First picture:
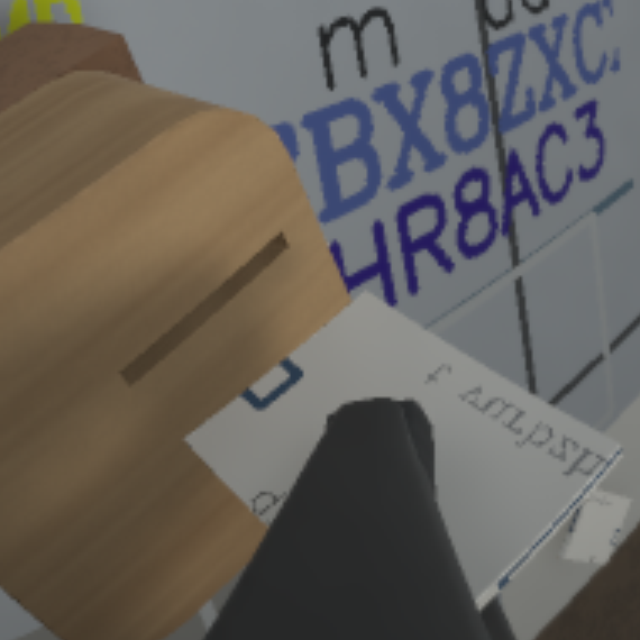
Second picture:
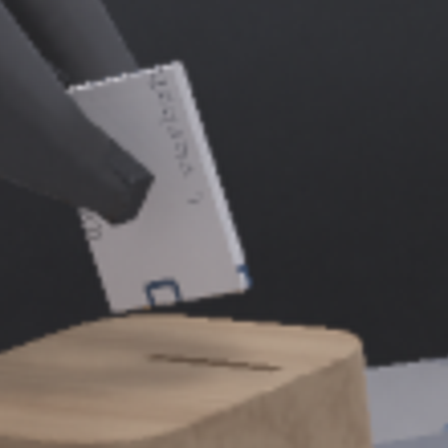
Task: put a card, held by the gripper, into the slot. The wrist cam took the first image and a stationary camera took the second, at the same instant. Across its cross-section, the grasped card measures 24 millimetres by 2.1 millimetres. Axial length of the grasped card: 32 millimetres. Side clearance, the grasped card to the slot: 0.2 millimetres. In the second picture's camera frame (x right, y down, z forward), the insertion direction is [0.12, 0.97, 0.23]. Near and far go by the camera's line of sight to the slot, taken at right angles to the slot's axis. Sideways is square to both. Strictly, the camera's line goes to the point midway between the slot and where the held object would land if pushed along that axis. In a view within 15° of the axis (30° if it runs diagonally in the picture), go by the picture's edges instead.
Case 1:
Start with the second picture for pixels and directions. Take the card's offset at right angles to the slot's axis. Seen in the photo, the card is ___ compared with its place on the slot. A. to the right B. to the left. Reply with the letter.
B
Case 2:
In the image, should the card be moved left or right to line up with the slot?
Right
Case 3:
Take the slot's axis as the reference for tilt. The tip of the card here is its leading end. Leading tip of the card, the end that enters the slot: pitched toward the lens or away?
Toward the lens
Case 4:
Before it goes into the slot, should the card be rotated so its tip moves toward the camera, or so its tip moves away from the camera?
It should be rotated so its tip moves away from the camera.
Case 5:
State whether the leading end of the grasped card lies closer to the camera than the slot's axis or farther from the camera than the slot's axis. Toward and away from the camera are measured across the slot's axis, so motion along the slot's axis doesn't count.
Closer
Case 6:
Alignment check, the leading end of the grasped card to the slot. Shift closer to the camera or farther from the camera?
Farther
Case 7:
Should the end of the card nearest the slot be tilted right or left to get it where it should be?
left
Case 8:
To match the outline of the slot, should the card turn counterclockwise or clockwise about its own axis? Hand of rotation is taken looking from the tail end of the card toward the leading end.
Clockwise
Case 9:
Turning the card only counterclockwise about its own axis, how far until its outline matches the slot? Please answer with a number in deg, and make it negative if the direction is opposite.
-4
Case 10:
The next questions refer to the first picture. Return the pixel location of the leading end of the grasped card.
x=280, y=369
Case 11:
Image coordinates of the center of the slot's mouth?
x=208, y=307
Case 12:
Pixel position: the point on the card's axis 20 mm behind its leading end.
x=421, y=481
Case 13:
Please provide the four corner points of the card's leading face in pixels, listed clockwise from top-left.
x=182, y=437, x=364, y=289, x=370, y=301, x=191, y=448
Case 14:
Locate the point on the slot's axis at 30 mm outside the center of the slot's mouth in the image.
x=439, y=413
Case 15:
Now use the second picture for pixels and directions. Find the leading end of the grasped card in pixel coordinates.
x=181, y=299
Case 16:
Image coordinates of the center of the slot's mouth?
x=211, y=362
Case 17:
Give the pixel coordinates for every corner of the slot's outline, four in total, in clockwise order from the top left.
x=141, y=358, x=153, y=354, x=284, y=367, x=272, y=371
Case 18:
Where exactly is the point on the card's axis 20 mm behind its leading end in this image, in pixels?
x=137, y=162
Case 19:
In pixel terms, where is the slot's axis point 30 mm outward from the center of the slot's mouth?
x=185, y=152
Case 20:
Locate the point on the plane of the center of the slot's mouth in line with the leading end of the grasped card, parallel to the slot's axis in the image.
x=189, y=369
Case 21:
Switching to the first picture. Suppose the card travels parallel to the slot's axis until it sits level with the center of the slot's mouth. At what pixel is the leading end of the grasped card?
x=216, y=335
